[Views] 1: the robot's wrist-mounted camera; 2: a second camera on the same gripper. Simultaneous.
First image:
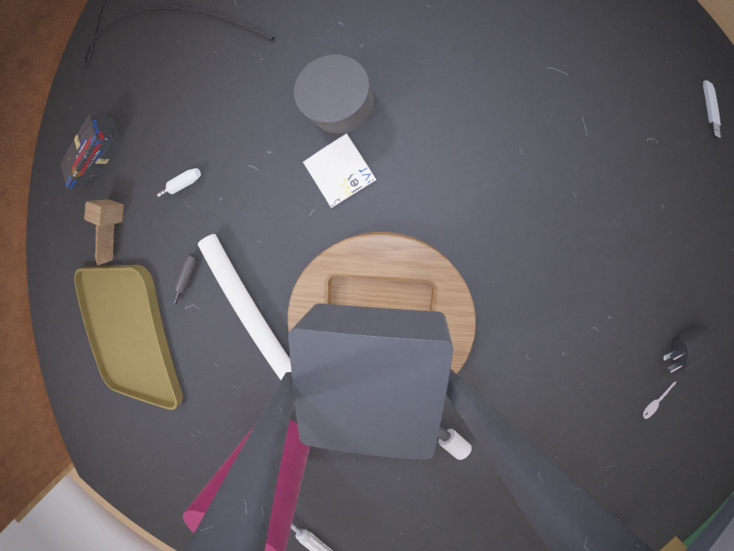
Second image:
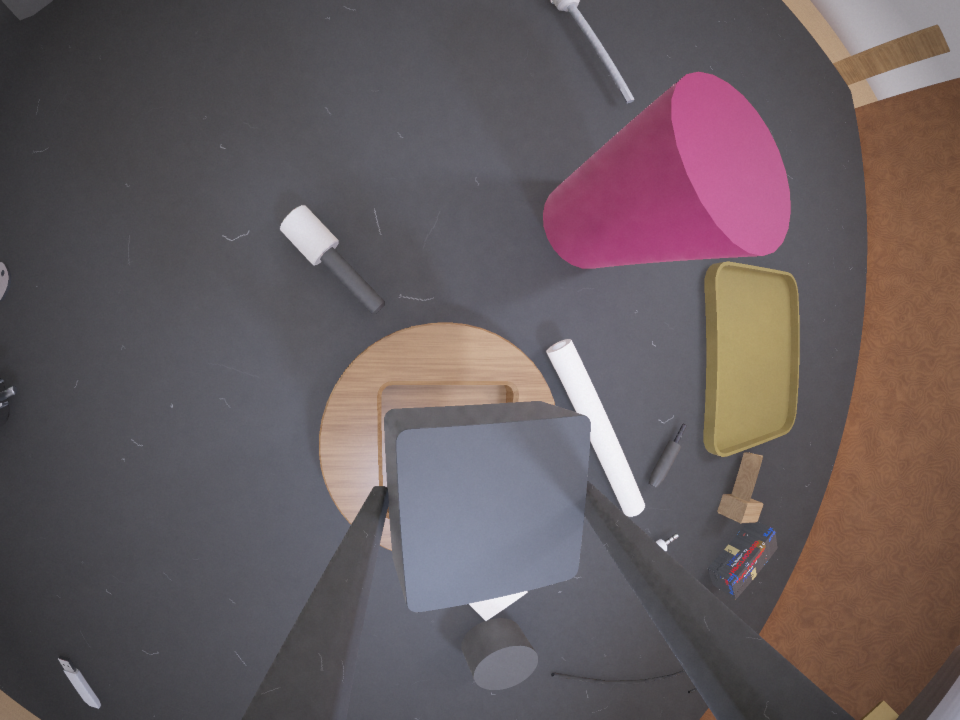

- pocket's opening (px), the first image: (377, 330)
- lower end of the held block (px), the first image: (375, 366)
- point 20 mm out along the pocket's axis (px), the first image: (374, 345)
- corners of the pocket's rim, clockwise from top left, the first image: (327, 276), (435, 284), (422, 377), (327, 368)
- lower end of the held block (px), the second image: (470, 485)
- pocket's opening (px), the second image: (449, 452)
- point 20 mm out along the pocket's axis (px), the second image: (460, 465)
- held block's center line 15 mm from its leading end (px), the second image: (485, 501)
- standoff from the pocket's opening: 42.5 mm
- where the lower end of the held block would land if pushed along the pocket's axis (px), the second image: (445, 452)
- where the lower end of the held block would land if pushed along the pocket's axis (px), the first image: (381, 330)

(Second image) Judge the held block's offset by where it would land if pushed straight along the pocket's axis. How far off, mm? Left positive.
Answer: 2.2 mm

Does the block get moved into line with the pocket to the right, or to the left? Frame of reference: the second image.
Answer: right

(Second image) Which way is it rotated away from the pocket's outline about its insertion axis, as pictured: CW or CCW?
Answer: CCW

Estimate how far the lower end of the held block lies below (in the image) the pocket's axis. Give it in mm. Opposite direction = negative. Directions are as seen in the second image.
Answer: 0.2
